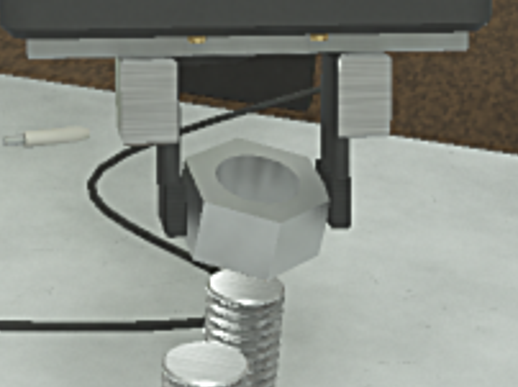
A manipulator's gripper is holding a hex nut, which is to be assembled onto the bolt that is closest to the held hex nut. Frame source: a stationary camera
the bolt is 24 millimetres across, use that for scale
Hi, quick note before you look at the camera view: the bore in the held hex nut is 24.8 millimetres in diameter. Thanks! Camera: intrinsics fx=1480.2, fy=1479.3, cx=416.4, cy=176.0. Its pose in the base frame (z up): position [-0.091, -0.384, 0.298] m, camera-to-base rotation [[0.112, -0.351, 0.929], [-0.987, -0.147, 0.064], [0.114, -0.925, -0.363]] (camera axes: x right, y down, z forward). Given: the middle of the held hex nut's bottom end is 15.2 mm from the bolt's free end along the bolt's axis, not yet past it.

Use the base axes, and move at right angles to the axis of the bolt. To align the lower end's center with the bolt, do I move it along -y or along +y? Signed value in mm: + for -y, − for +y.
1.4

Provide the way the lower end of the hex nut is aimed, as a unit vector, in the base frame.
[0.16, 0.14, -0.98]

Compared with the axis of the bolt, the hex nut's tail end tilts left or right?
right

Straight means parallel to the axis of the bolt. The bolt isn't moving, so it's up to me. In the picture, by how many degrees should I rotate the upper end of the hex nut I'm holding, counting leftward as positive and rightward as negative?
6°

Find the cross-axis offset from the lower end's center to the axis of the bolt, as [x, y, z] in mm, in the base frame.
[-1.0, -1.4, 0.0]

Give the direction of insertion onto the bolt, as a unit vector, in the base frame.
[0.00, 0.00, -1.00]

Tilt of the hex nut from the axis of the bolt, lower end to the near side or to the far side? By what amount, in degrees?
10 degrees to the far side

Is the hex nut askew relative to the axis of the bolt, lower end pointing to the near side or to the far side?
far side

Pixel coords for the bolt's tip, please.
(246, 284)

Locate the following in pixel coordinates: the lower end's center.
(246, 235)

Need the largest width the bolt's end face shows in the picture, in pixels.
73

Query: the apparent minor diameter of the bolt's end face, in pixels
32

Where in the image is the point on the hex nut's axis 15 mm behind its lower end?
(255, 194)

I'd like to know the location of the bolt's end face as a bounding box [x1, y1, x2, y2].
[210, 268, 282, 300]

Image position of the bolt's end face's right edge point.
(282, 286)

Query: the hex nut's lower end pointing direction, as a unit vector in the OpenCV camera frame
[-0.23, 0.83, 0.51]

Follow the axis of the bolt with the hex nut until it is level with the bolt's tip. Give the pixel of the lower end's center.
(242, 281)

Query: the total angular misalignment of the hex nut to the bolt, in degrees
12
